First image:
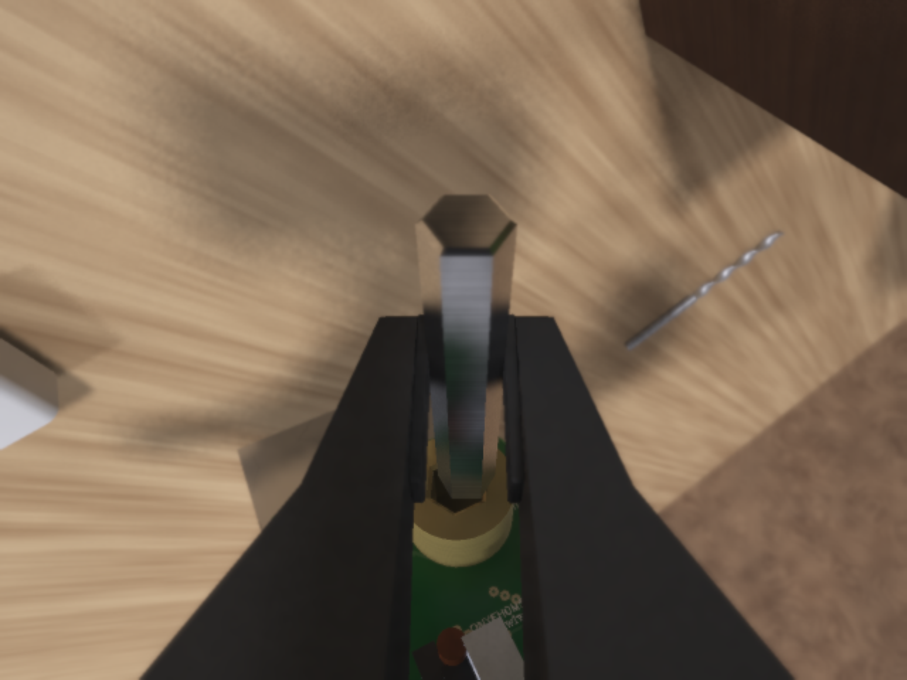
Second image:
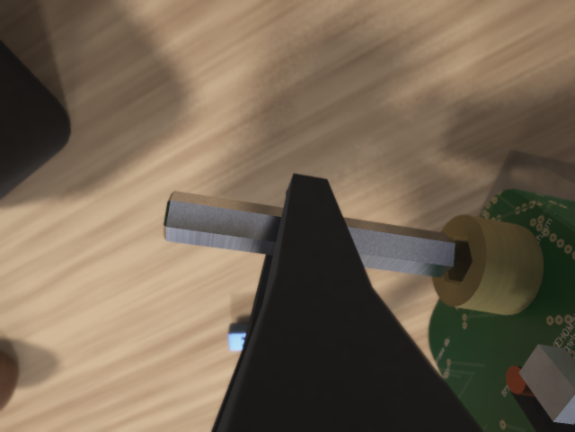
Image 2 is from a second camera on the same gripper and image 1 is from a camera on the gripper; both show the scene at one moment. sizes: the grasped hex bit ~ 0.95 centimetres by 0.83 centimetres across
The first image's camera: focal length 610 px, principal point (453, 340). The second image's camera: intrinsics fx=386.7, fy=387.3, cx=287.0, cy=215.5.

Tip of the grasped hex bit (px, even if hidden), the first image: (466, 476)
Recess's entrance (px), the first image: (457, 483)
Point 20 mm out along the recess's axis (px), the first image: (453, 422)
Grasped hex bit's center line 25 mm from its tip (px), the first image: (466, 399)
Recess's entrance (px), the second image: (455, 259)
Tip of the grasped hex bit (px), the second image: (444, 255)
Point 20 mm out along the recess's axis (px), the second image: (368, 244)
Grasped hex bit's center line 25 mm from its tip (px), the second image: (332, 239)
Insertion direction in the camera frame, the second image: [0.97, 0.18, 0.13]
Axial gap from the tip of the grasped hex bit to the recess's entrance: 3.7 mm
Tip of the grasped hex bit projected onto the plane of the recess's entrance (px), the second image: (460, 258)
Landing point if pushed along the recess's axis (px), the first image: (466, 486)
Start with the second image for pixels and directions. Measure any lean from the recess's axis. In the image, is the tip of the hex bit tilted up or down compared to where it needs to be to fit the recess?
up
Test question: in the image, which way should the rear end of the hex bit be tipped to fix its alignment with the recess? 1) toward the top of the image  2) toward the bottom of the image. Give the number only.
1
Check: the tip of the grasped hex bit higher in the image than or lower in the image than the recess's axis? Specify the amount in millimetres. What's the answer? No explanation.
0.5 mm higher
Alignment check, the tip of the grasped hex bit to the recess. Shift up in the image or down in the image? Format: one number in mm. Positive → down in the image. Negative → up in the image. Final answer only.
0.5
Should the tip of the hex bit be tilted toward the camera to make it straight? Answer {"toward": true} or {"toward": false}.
{"toward": true}
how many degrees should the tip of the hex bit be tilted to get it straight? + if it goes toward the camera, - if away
+3°
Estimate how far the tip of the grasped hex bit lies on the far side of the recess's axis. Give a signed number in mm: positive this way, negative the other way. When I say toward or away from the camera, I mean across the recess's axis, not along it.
-1.7
